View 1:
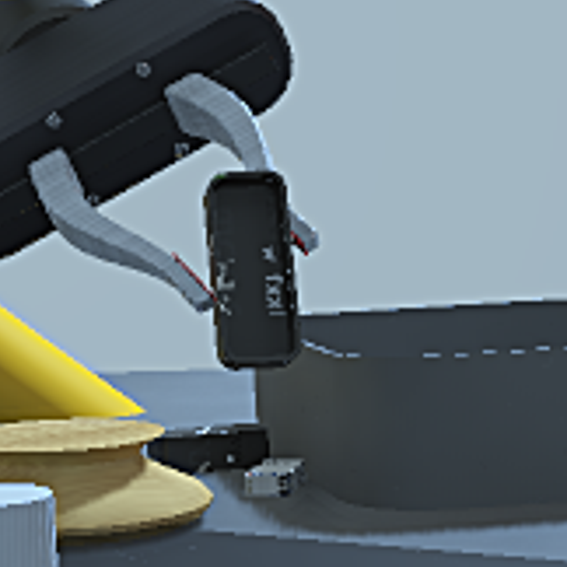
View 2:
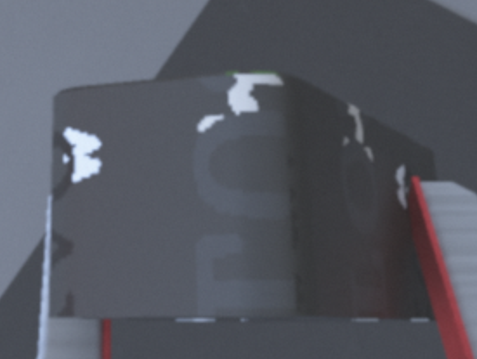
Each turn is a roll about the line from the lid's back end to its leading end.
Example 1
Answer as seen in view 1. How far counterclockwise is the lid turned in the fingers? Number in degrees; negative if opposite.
-27
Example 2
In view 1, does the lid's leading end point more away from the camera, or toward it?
toward
